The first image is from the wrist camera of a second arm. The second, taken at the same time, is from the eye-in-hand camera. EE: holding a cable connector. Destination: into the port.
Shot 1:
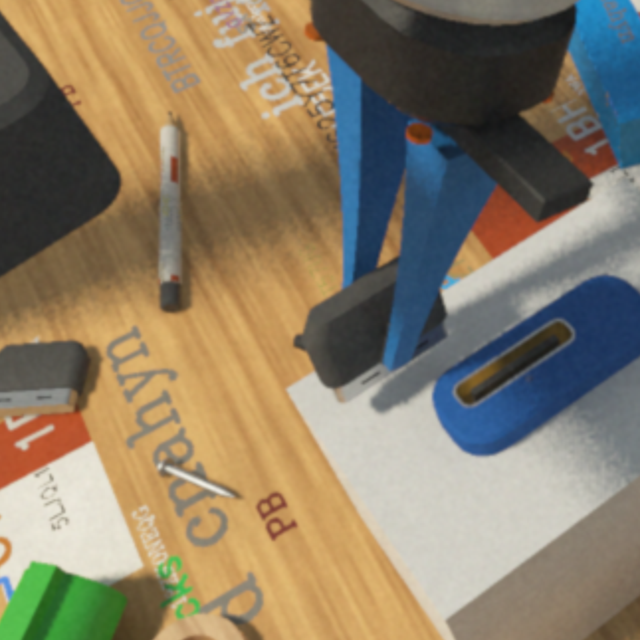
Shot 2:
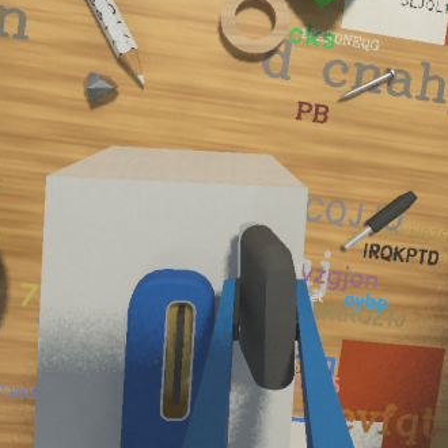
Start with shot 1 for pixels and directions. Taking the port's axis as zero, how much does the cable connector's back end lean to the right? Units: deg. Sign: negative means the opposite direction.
0

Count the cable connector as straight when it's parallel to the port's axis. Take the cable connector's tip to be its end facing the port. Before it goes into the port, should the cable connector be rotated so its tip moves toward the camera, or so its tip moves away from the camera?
It should be rotated so its tip moves away from the camera.

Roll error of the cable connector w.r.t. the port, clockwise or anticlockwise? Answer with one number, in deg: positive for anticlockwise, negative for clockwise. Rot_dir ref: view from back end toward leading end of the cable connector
4

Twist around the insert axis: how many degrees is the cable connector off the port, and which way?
4°, counterclockwise

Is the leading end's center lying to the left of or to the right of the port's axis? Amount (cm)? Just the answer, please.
Left, 3.15 cm

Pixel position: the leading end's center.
(391, 363)

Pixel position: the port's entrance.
(514, 362)

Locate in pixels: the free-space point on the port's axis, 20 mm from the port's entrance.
(506, 321)

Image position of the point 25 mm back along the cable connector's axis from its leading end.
(367, 297)

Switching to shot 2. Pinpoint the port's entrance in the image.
(177, 361)

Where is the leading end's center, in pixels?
(249, 278)

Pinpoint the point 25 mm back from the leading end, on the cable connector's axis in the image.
(276, 323)

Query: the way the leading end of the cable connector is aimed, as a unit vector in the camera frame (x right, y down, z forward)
[-0.28, -0.12, 0.95]

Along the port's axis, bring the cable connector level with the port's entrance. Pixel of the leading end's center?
(248, 275)

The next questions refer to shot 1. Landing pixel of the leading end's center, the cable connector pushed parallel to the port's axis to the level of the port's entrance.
(393, 367)

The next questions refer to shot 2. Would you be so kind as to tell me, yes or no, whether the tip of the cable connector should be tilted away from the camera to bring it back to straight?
Yes

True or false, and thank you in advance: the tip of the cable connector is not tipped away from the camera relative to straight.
True

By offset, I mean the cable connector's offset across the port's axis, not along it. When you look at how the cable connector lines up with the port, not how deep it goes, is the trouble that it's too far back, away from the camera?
No

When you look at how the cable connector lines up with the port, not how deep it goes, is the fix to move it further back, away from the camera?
Yes
